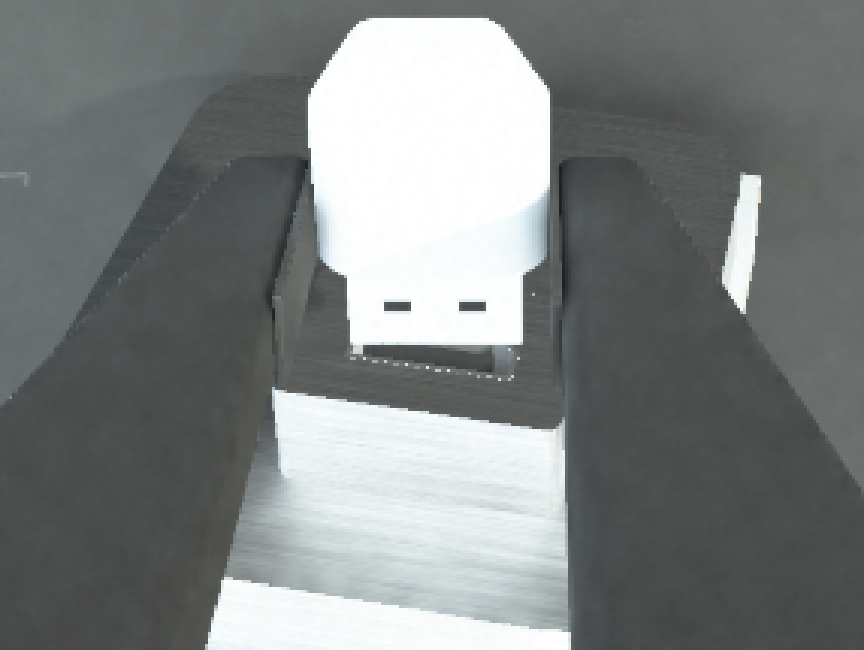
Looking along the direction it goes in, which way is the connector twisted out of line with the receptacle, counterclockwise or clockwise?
It's twisted 12° counterclockwise out of line.

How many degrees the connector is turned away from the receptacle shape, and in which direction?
12° counterclockwise

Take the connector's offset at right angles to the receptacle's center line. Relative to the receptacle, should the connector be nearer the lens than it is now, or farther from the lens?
Farther

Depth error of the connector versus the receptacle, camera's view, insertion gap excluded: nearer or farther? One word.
nearer
